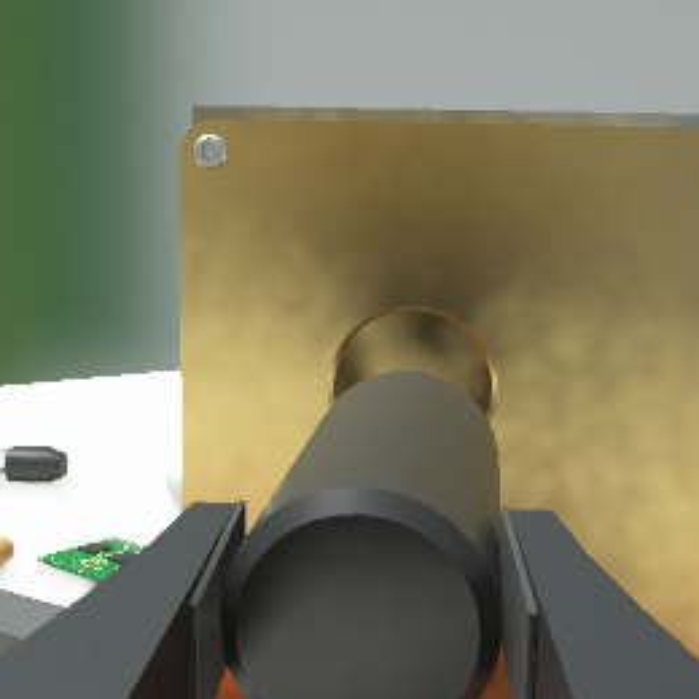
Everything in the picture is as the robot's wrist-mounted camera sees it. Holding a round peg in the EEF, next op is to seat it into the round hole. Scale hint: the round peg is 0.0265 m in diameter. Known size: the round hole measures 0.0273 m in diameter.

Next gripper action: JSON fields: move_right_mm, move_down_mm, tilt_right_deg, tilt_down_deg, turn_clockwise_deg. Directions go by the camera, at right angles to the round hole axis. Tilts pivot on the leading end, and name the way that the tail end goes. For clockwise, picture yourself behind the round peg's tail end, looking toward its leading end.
{"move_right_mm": -0.1, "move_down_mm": -3.0, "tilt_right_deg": 2, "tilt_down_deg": 0, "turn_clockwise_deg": 0}
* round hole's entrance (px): [412, 390]
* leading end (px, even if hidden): [406, 459]
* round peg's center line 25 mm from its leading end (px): [392, 506]
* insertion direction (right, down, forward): [0.05, -0.18, 0.98]
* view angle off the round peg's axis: 14°
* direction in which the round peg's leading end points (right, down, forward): [0.09, -0.18, 0.98]
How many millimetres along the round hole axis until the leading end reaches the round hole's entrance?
Can't tell exactly from nearly end-on: probably 24 to 48 mm. A side view would help.
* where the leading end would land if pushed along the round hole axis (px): [412, 407]
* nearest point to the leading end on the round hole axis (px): [405, 439]
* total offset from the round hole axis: 3.0 mm
